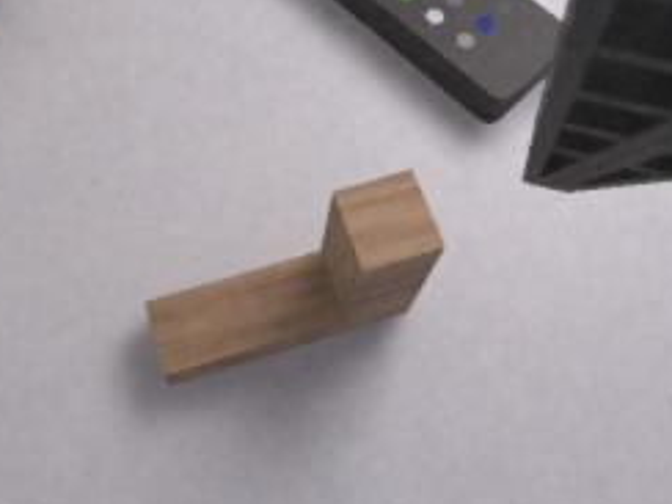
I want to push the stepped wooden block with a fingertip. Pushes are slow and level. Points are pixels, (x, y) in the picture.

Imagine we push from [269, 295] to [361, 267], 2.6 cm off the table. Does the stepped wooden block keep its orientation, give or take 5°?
Yes
